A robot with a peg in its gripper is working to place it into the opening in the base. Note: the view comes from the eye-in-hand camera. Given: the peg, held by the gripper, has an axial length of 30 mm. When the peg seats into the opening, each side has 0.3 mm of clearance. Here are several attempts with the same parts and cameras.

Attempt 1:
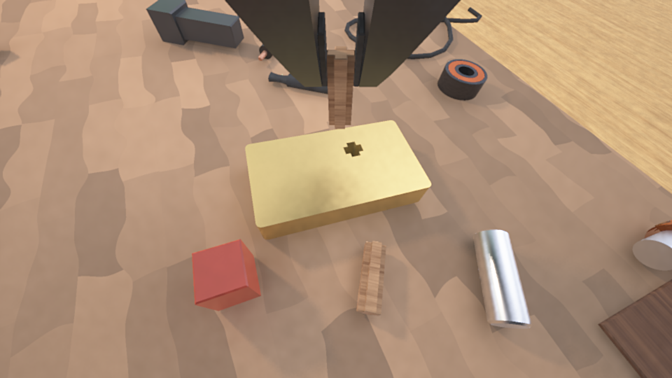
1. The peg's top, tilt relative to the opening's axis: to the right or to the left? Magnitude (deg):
Left, 5°
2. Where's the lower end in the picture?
(339, 122)
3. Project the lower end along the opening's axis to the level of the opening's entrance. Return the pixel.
(336, 157)
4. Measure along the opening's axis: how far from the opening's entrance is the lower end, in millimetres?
24.7 mm

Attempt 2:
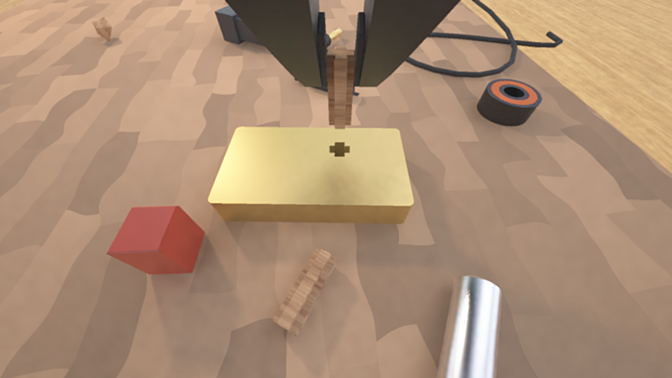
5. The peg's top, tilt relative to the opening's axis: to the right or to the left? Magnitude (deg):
0°
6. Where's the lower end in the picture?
(339, 122)
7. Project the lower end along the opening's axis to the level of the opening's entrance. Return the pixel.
(339, 149)
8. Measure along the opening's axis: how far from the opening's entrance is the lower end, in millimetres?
16.6 mm

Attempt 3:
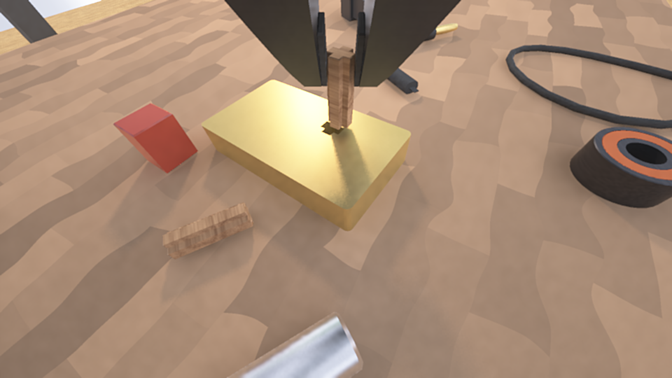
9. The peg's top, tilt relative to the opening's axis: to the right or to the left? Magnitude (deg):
Right, 3°
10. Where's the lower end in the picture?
(340, 122)
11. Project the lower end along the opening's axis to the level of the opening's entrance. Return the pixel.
(340, 127)
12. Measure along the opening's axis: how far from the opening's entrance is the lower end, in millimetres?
2.7 mm

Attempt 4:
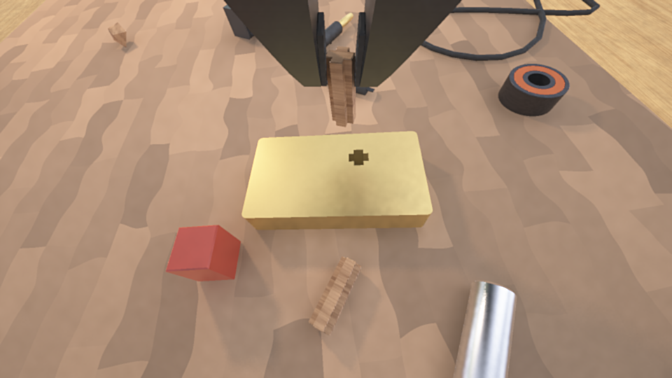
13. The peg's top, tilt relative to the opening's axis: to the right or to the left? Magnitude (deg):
0°
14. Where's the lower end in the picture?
(344, 119)
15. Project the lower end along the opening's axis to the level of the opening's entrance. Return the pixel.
(346, 150)
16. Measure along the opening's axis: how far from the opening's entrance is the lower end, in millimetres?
22.4 mm

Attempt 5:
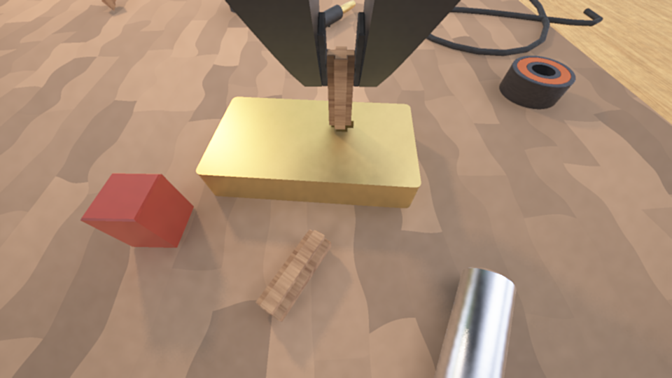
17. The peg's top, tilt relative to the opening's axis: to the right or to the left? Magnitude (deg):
0°
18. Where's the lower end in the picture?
(339, 122)
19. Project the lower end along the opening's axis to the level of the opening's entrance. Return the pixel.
(339, 125)
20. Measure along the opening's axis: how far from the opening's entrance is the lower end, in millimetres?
2.0 mm

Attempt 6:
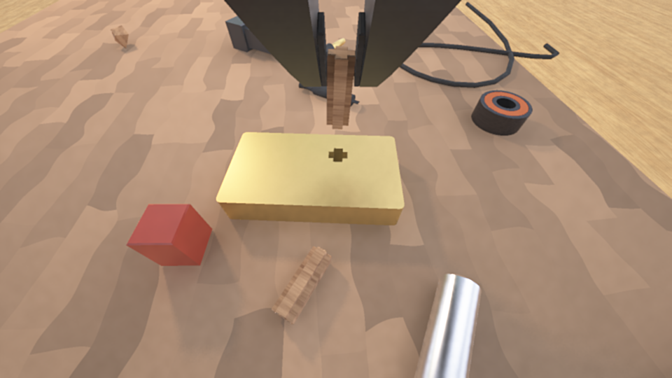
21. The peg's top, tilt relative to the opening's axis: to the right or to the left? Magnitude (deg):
Right, 3°
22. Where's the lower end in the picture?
(337, 122)
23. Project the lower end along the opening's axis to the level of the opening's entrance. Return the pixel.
(337, 161)
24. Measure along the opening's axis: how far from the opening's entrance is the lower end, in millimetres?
25.1 mm

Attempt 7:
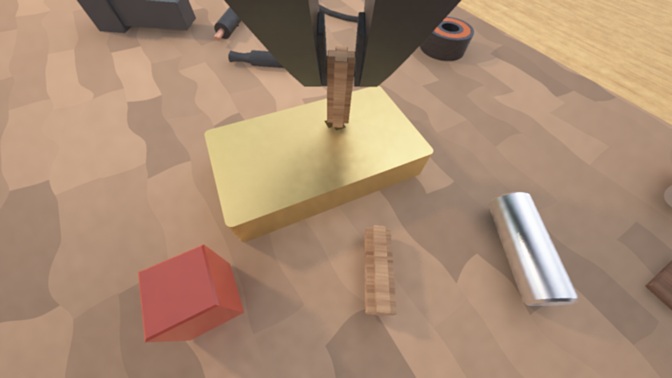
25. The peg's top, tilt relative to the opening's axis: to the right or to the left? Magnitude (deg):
0°
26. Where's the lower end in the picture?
(337, 119)
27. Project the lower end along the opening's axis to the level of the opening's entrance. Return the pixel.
(337, 123)
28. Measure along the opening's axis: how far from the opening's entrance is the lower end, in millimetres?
2.1 mm

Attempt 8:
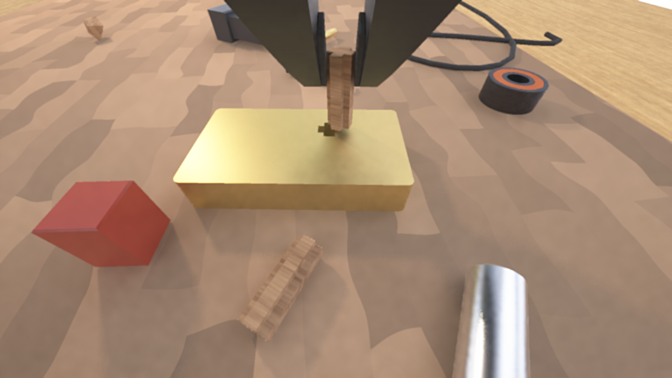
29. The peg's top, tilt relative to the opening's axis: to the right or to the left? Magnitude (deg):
0°
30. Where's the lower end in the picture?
(339, 124)
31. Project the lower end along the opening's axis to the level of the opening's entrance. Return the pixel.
(339, 128)
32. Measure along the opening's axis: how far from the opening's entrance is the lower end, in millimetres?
2.2 mm
